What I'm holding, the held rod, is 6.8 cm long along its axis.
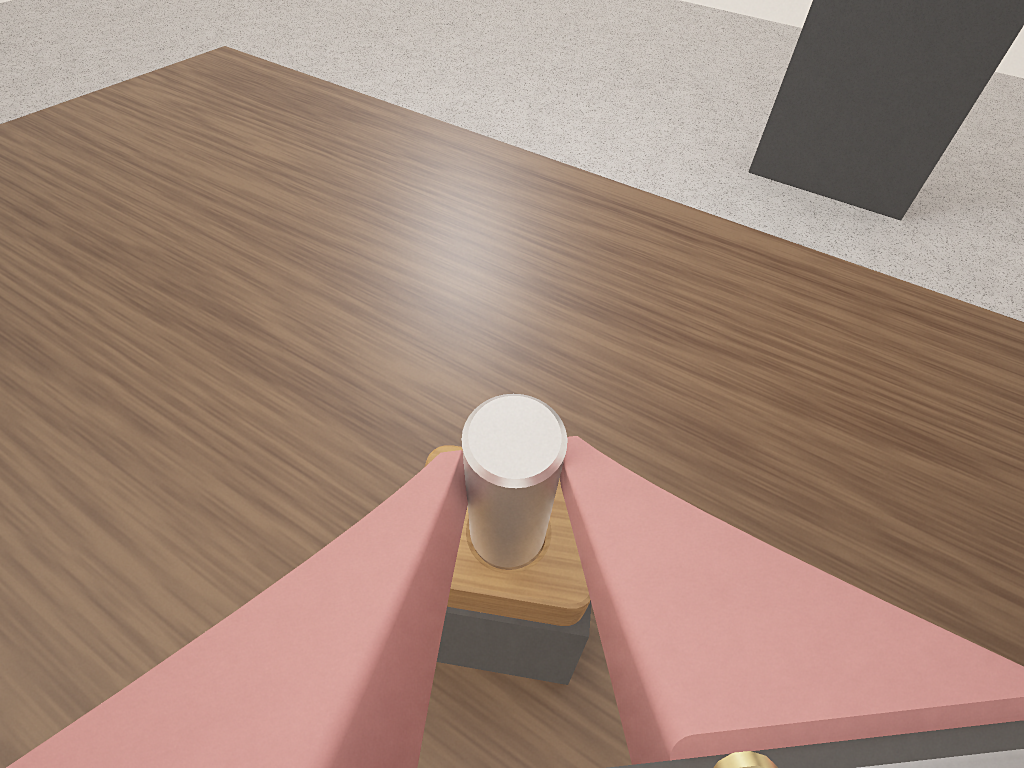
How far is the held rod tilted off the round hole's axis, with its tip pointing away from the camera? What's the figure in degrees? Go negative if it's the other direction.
3

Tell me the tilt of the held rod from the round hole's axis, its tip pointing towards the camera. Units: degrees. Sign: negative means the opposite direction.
-3

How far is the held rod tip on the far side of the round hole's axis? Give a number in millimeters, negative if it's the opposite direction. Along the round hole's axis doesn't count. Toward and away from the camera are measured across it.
-5.7

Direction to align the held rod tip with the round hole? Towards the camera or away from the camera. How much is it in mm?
5.7 mm away
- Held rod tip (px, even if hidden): [507, 530]
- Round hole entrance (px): [508, 530]
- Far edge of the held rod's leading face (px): [509, 499]
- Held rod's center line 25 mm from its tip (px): [509, 502]
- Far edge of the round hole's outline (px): [511, 496]
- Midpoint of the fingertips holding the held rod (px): [511, 467]
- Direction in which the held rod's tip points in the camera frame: [-0.03, 0.54, 0.84]
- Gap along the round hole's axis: 14.5 mm
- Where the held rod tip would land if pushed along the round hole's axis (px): [506, 546]
